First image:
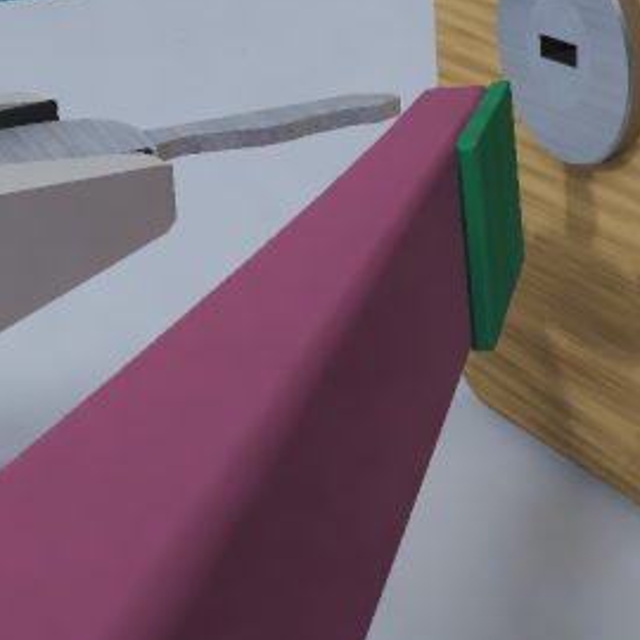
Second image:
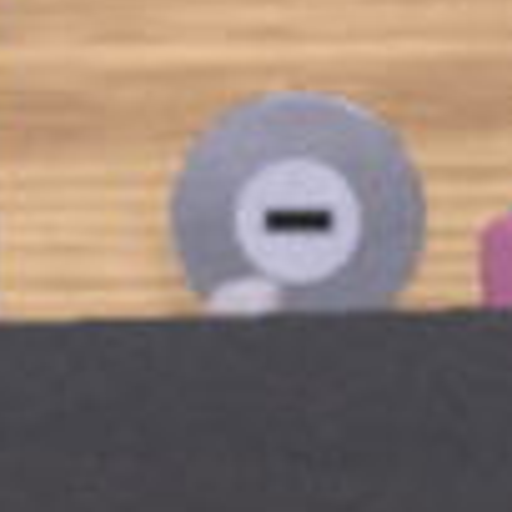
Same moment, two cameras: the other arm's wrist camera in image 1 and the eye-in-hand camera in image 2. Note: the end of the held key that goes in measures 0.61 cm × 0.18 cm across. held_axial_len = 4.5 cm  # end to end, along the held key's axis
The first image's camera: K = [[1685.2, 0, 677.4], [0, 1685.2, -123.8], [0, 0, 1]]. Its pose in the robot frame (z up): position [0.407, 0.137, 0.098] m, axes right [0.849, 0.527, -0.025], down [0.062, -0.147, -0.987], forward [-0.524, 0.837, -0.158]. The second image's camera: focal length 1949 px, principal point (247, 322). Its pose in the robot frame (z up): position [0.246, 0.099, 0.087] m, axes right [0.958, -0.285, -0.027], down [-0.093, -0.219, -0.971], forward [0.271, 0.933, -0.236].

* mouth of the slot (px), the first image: (558, 50)
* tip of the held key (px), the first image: (396, 103)
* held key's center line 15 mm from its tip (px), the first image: (253, 129)
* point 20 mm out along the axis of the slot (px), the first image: (392, 87)
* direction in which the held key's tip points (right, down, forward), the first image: [0.83, -0.10, 0.54]
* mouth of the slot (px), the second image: (297, 220)
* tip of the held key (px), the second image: (259, 289)
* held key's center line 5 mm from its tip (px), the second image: (251, 301)
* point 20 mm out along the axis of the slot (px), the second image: (292, 263)
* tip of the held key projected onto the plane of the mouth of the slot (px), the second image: (266, 249)
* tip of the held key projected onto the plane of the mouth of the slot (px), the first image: (543, 70)
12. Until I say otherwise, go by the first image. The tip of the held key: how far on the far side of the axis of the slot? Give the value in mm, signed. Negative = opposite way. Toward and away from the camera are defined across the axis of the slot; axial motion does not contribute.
+3.8
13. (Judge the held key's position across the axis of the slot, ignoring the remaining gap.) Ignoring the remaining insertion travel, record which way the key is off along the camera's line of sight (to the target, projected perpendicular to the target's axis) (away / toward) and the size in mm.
Away, 3.8 mm
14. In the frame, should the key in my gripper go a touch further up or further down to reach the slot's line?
up
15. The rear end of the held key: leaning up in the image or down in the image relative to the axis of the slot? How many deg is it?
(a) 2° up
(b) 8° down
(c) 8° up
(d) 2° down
a
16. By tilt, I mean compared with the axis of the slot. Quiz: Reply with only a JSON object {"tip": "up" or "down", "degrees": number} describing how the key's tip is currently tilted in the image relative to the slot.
{"tip": "down", "degrees": 2}
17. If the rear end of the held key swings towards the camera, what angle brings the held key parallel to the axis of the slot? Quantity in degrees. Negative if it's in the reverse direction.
+5
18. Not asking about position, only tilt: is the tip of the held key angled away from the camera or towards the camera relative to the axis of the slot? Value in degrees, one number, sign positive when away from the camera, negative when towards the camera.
-5
